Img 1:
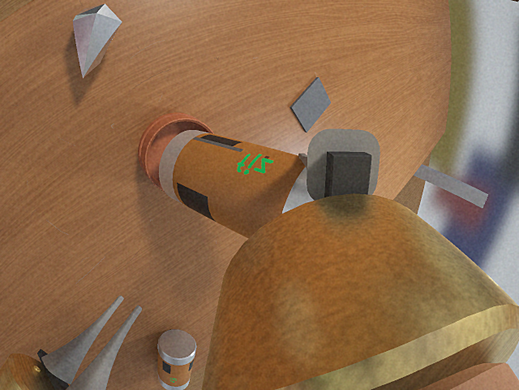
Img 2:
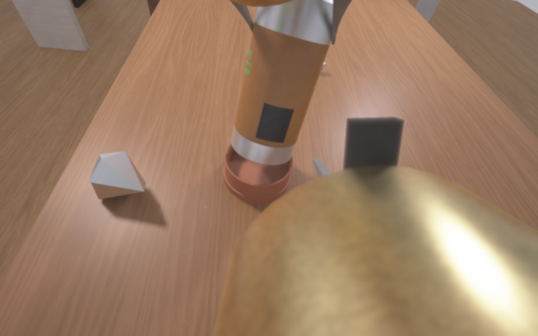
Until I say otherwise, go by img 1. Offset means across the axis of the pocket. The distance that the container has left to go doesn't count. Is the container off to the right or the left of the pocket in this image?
The left
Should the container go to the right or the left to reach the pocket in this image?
The right
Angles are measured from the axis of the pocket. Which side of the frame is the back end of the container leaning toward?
Right
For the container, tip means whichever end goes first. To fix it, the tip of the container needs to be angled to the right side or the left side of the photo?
It needs to be angled to the right side.
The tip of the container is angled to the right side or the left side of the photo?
It is angled to the left side.
